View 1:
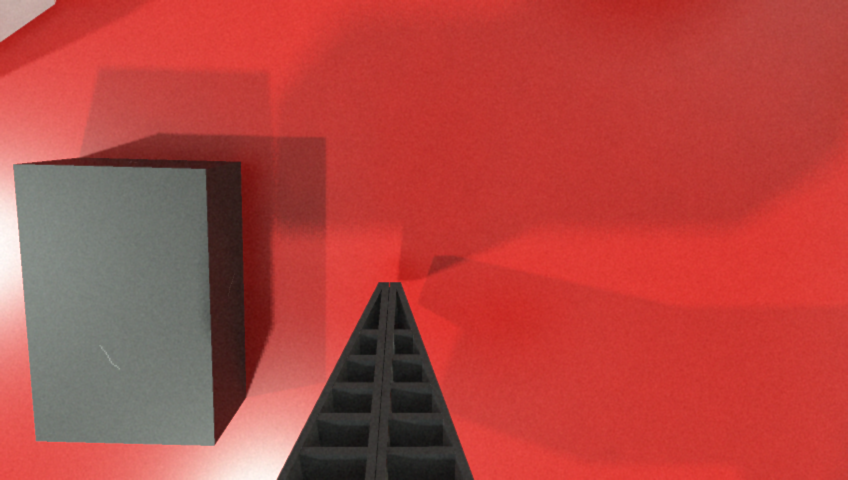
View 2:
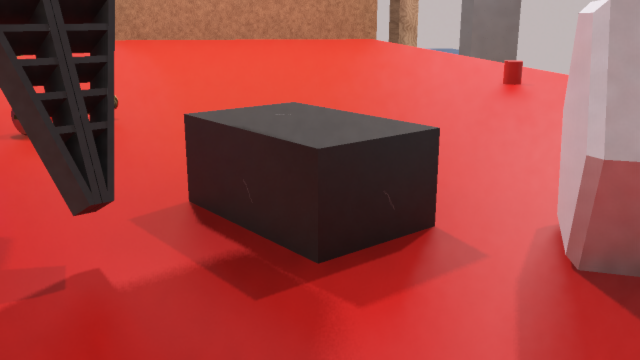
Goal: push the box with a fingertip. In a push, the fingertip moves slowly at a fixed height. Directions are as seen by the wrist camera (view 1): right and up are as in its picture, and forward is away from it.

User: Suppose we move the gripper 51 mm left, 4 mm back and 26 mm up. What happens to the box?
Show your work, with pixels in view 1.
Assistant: The push goes from (390, 302) to (193, 202).
In view 1, it goes mostly left.
The center of mass is at (143, 294).
The push's line passes above the center of mass.
Pushing left, above the center of mass, turns it counterclockwise.
Answer: It slides, and turns counterclockwise by about 20° (seen from above).
